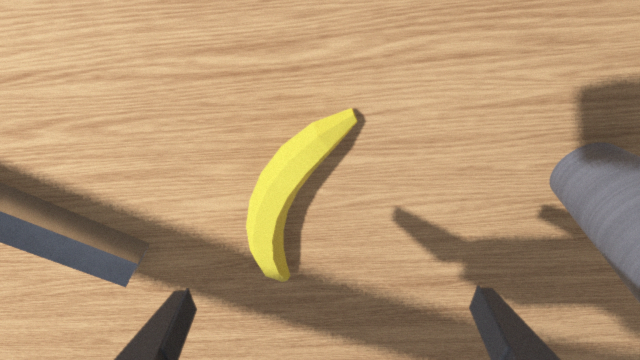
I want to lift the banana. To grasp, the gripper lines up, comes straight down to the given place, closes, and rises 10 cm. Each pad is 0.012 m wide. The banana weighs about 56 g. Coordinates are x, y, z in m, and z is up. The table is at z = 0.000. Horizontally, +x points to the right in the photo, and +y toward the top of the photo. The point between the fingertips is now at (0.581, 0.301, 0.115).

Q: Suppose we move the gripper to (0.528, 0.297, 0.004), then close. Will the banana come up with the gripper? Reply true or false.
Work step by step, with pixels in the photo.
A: Open fingertips: (171, 151) and (318, 147)
Their height above the table: 0.004 m
Way in: a finger hits the banana at (318, 160).
Answer: false
